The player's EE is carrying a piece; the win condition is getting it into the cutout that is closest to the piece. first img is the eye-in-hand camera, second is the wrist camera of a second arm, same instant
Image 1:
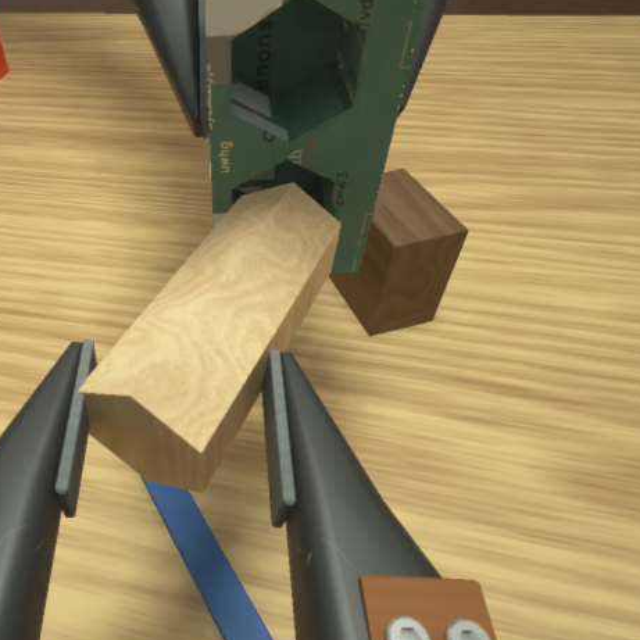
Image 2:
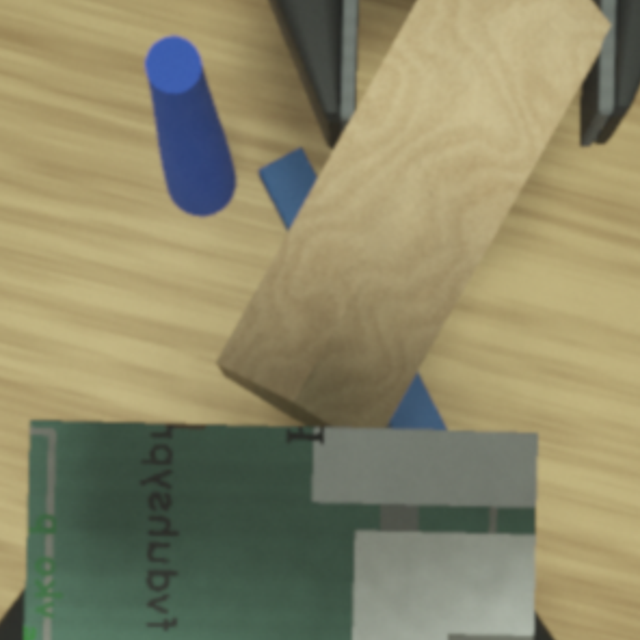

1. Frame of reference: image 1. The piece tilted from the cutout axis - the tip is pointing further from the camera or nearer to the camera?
Further

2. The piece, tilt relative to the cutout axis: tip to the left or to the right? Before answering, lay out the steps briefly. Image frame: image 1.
Tip at (286, 234)
50 mm back along its center line: (192, 367)
If it were straight, that would be at (309, 394)
The difference has a component of 111.1 px to the left
At about 4.89 px/mm, that's 111.1 / 4.89 = 22.7 mm
Its tail end leans asin(22.7 / 50) = 27° that way, so its tip points to the right
So: Right
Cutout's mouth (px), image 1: (283, 214)
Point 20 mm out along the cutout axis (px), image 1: (290, 265)
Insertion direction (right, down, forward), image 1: [0.04, -0.77, 0.64]
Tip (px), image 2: (293, 411)
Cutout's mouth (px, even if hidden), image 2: (293, 463)
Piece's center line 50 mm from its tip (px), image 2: (452, 129)
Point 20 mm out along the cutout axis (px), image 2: (296, 336)
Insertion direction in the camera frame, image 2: [-0.02, 1.00, 0.00]
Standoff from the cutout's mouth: 8.2 mm
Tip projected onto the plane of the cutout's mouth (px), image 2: (292, 463)
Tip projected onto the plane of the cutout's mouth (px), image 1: (283, 214)

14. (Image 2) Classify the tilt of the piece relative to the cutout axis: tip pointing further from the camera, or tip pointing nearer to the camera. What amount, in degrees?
Further, 2 degrees

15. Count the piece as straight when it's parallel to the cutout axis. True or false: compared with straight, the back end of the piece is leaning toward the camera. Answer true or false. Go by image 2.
true
